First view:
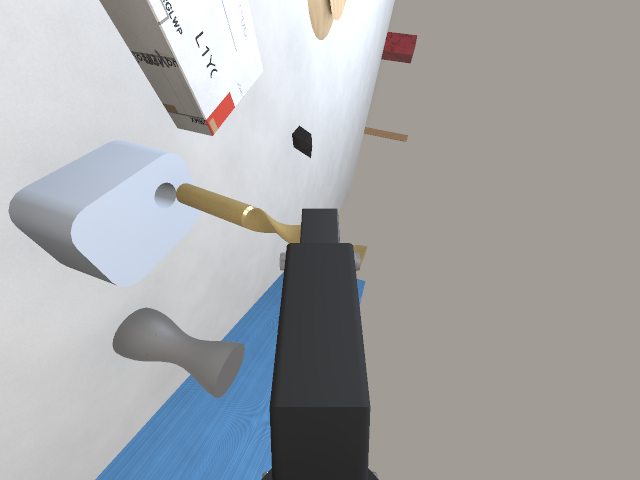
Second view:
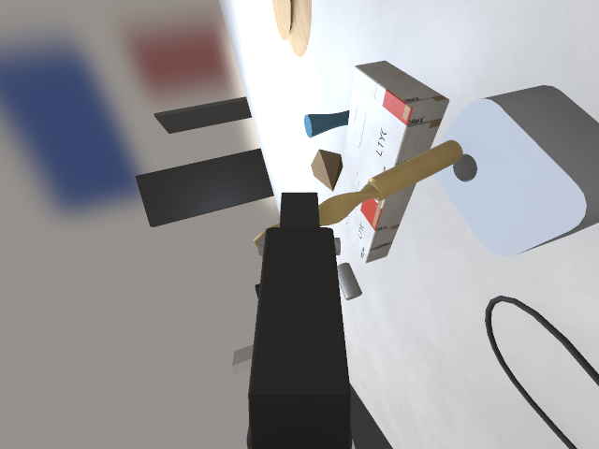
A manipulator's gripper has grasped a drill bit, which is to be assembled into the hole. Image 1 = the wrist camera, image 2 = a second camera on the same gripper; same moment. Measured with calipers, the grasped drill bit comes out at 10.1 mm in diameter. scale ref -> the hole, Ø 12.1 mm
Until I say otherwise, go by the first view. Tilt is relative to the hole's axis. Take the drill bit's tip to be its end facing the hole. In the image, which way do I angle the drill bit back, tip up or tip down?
Tip down
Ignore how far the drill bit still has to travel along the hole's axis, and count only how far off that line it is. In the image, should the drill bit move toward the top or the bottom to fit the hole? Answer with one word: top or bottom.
bottom
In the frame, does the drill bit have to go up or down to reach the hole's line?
It has to go down in the frame.
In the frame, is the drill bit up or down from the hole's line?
It's up from the line in the frame.
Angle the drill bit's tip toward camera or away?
toward
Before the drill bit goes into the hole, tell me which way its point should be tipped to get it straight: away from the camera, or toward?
Toward
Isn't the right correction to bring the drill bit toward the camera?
Yes
